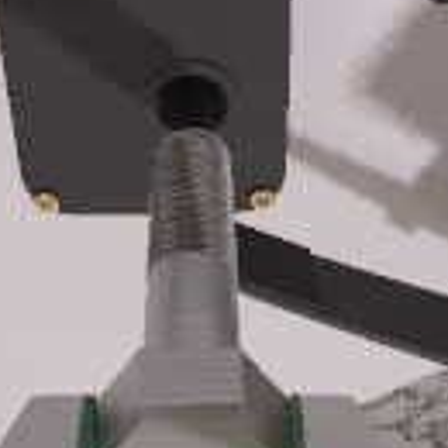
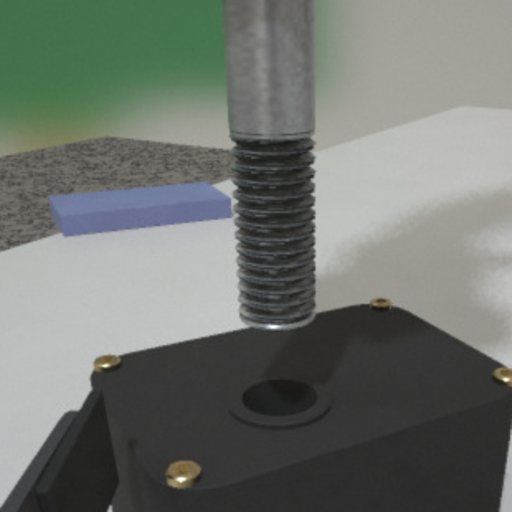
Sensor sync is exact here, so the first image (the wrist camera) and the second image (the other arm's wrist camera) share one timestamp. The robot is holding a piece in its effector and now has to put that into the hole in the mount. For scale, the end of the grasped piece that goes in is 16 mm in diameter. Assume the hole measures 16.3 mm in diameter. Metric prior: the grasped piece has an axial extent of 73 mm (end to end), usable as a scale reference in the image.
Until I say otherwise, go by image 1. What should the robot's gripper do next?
It's lined up and straight, so slide it straight in.

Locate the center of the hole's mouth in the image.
(191, 106)

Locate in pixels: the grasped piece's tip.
(191, 157)

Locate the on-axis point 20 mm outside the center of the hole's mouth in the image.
(191, 162)

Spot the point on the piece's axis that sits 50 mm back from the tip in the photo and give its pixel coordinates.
(191, 346)

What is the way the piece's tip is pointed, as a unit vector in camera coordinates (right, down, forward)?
[0.00, -0.47, 0.88]

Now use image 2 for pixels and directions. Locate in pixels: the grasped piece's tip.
(277, 316)

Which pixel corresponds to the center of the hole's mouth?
(279, 396)

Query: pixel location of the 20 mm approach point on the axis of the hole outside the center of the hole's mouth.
(277, 310)

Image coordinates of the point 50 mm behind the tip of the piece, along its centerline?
(269, 44)

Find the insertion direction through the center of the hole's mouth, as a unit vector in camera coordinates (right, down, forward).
[-0.01, 0.89, 0.46]

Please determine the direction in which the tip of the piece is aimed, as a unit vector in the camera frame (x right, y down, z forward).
[-0.01, 0.89, 0.46]

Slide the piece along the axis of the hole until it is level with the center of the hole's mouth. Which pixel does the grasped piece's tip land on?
(279, 396)

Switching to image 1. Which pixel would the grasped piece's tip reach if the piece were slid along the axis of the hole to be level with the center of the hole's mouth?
(191, 106)
